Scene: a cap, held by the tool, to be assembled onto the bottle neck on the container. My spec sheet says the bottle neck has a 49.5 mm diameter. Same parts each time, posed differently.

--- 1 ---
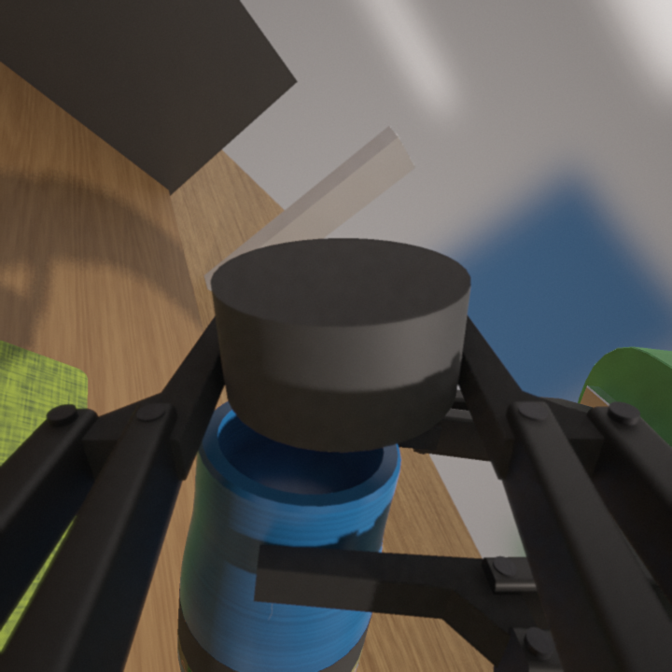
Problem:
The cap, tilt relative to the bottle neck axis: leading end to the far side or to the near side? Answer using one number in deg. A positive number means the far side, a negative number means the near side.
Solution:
6

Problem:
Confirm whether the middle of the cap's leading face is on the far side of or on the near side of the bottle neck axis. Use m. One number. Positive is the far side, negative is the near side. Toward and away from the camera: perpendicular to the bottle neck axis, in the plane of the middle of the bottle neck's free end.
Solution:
0.003

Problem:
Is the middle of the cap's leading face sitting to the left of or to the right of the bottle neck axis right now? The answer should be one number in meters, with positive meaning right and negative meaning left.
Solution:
0.007

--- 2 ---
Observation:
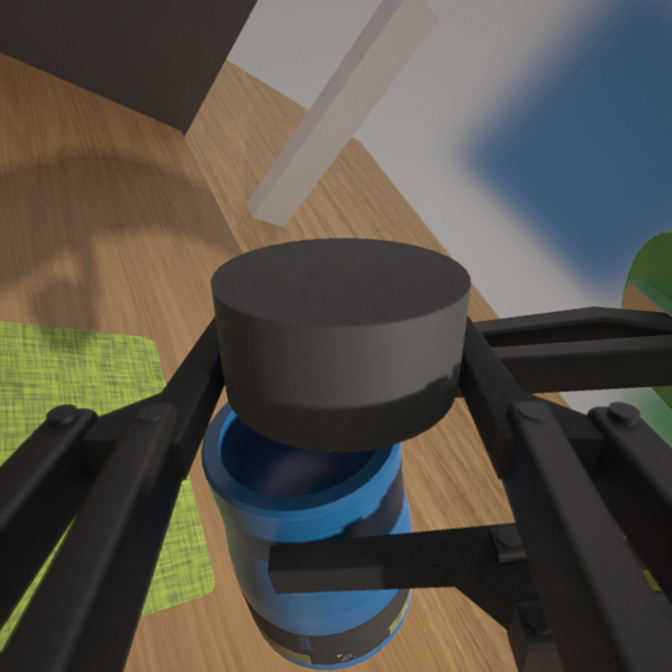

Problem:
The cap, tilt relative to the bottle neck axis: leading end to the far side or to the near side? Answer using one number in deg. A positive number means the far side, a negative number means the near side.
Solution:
-6

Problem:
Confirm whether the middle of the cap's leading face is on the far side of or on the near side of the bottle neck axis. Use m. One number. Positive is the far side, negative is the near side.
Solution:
0.002

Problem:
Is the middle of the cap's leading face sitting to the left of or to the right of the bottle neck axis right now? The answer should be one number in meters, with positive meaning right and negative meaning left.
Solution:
0.012

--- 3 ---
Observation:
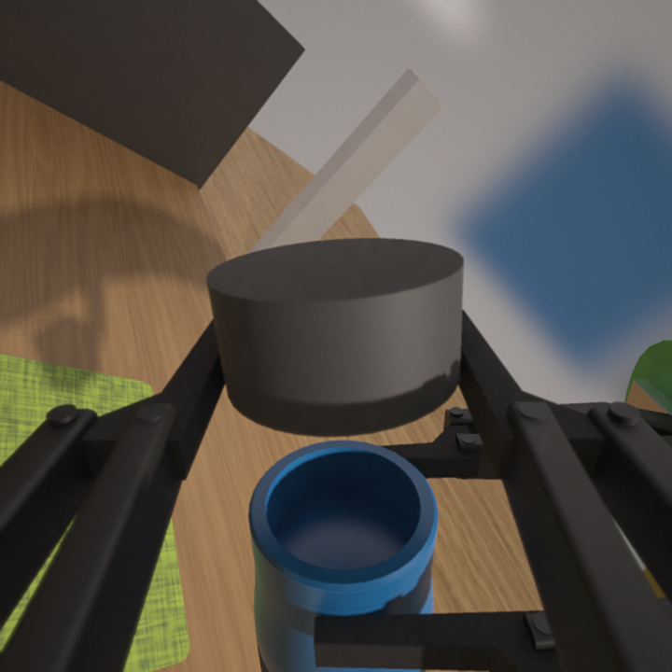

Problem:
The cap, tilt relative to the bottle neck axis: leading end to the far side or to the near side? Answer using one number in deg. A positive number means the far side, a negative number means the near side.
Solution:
-5

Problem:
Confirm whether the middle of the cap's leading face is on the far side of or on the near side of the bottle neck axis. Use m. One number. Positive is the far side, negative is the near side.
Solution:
0.005

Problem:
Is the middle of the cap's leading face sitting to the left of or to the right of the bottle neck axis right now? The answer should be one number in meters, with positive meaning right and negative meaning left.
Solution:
0.000

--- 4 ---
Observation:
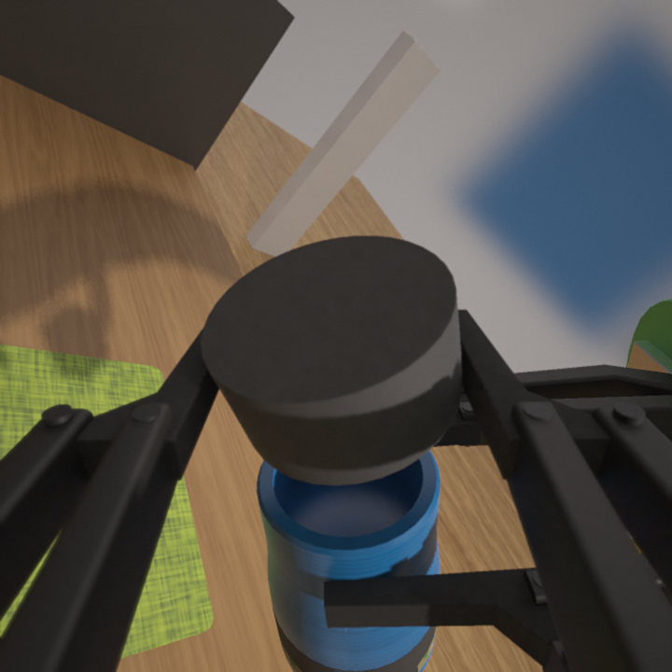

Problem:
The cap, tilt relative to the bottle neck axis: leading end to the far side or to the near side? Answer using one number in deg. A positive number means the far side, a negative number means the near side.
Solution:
10

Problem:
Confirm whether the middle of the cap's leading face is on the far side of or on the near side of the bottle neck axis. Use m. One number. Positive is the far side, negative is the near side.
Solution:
0.002

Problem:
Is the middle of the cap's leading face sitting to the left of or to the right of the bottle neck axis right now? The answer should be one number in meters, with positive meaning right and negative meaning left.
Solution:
0.002

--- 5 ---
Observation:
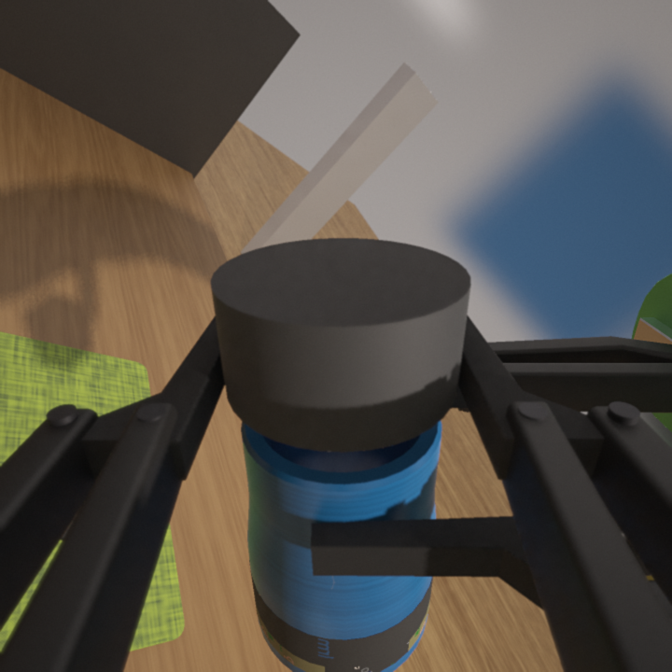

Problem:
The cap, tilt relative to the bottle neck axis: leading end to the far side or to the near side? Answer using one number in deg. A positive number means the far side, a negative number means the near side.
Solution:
0

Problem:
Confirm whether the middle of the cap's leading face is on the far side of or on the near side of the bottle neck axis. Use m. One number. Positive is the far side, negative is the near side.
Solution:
0.000

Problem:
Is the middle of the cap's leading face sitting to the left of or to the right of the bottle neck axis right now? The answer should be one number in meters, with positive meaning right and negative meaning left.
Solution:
0.000

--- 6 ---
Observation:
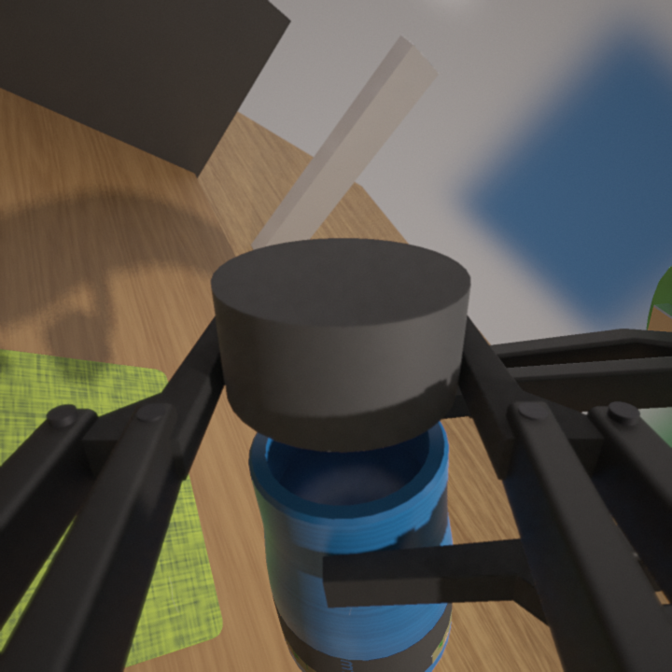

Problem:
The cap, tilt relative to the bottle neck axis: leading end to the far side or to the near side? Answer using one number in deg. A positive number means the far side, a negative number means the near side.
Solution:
-2

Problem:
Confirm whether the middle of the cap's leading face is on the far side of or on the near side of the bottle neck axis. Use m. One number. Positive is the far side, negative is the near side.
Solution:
0.004

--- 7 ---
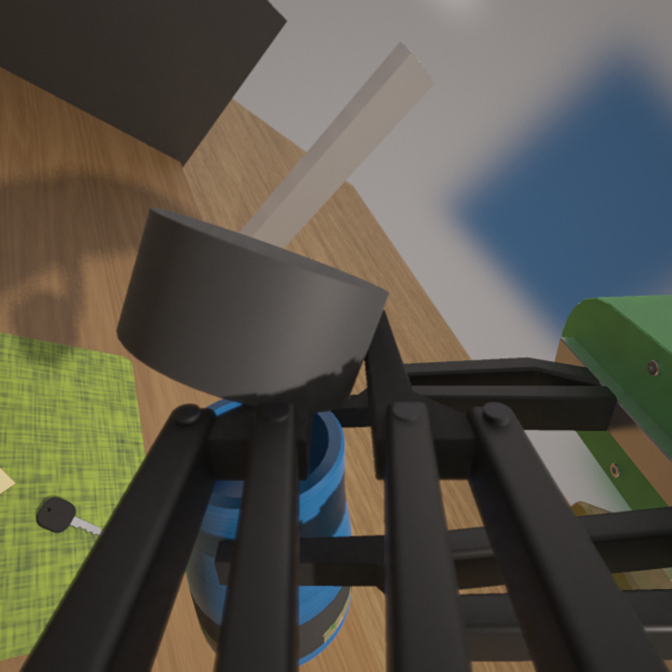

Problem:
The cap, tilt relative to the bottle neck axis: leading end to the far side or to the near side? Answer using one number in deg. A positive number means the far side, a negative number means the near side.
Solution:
-13

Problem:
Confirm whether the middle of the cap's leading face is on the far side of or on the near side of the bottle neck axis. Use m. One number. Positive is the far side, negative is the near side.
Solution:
-0.008

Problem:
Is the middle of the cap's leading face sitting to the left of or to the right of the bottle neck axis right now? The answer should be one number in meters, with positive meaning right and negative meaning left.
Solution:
-0.002
